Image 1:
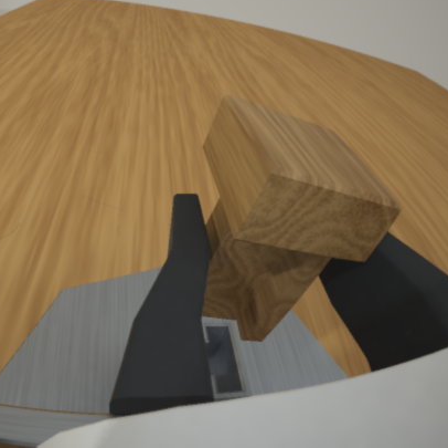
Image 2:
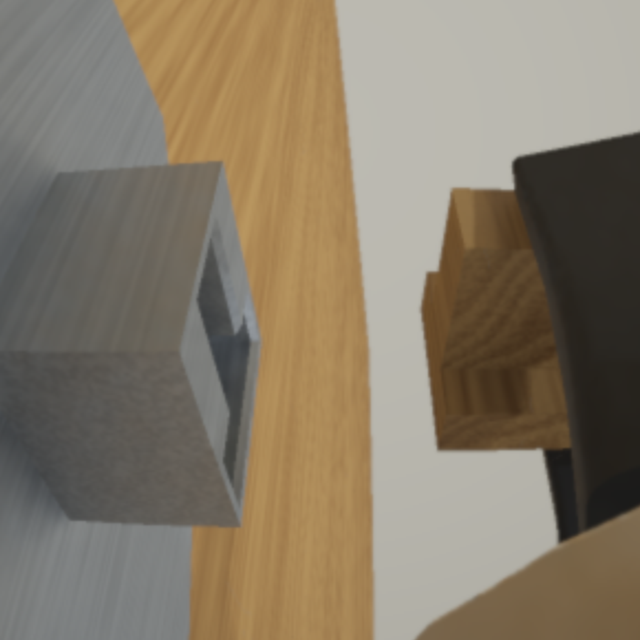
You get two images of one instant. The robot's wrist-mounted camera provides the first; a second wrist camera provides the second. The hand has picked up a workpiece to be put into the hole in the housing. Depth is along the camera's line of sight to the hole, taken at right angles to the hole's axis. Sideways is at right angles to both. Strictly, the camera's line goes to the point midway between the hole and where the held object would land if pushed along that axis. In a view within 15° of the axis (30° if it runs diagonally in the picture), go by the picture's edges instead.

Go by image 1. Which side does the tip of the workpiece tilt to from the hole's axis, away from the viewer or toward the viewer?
Toward
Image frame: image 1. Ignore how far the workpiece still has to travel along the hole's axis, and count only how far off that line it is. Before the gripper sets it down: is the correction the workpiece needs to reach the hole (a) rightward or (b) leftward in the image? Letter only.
a
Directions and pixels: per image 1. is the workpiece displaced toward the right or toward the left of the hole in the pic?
toward the left
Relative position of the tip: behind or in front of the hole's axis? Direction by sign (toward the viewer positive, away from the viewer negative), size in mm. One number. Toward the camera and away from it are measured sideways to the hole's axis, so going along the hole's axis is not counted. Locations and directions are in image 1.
-1.6
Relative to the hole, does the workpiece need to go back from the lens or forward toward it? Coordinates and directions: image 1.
Forward toward the lens, 1.6 mm.
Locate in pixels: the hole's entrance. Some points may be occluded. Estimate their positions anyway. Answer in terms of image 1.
[199, 356]
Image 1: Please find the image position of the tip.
[215, 303]
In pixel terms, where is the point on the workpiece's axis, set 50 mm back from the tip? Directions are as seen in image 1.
[312, 144]
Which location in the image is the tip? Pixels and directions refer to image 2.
[442, 302]
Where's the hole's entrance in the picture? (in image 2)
[230, 344]
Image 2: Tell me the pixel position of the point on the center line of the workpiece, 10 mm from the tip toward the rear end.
[528, 303]
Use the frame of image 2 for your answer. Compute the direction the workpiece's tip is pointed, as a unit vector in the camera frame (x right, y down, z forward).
[-1.00, -0.05, 0.01]
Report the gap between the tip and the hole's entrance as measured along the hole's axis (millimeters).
23.9 mm
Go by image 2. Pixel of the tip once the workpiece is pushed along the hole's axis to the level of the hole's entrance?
[230, 315]
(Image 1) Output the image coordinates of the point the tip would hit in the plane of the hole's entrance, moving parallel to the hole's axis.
[192, 348]
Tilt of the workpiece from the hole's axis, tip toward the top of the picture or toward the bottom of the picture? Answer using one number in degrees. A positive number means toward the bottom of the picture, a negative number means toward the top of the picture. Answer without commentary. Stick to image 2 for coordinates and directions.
-6
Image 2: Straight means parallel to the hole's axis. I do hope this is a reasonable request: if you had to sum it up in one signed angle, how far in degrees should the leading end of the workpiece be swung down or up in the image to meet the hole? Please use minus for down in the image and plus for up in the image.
-6°
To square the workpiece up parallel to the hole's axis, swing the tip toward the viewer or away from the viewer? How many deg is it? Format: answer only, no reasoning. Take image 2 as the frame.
Away, 6 deg
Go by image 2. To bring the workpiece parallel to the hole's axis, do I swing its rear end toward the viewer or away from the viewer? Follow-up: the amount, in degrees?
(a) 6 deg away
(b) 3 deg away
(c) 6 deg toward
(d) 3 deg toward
c
